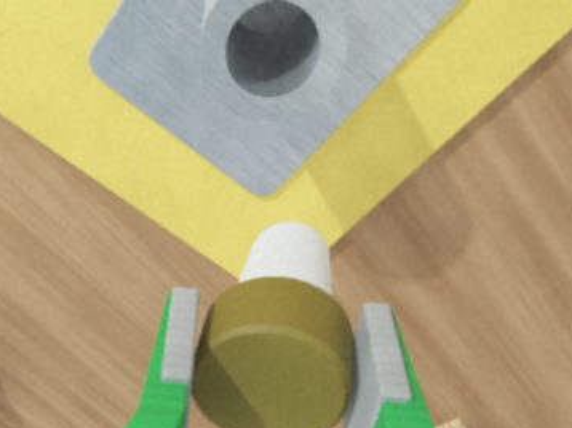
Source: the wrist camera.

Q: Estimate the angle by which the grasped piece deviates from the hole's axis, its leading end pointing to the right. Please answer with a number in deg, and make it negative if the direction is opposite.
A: 7

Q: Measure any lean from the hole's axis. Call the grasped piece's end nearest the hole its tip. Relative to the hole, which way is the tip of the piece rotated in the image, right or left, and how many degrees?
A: Right, 7 degrees

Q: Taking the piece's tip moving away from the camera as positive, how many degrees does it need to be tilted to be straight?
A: -3°

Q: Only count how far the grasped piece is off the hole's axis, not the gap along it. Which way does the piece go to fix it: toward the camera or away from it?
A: Toward the camera, 32.5 mm.

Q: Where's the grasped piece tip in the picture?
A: (289, 256)

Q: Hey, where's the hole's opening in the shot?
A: (272, 50)

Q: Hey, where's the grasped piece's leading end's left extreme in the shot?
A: (251, 258)

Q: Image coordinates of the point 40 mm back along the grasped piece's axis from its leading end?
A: (270, 375)

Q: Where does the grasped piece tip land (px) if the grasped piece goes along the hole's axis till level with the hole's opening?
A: (284, 186)
